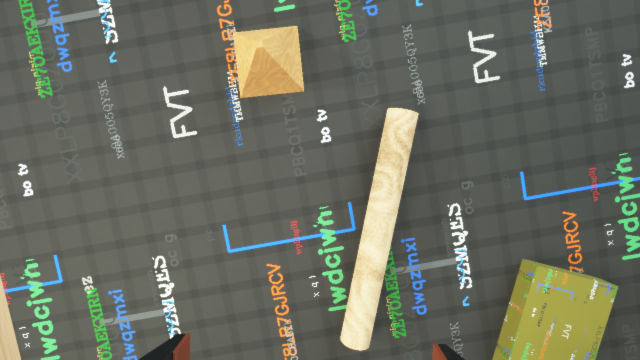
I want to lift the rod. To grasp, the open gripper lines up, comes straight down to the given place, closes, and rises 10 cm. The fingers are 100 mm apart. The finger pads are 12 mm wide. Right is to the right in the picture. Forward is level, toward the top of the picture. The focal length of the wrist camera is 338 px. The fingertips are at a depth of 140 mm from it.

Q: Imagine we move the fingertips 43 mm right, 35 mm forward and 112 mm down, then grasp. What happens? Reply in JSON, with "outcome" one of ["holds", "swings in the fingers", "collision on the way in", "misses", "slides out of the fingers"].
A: {"outcome": "holds"}

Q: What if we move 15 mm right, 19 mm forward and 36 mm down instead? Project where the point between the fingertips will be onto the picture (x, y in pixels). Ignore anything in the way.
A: (342, 275)

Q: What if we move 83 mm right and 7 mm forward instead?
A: (512, 333)

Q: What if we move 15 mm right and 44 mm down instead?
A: (341, 305)
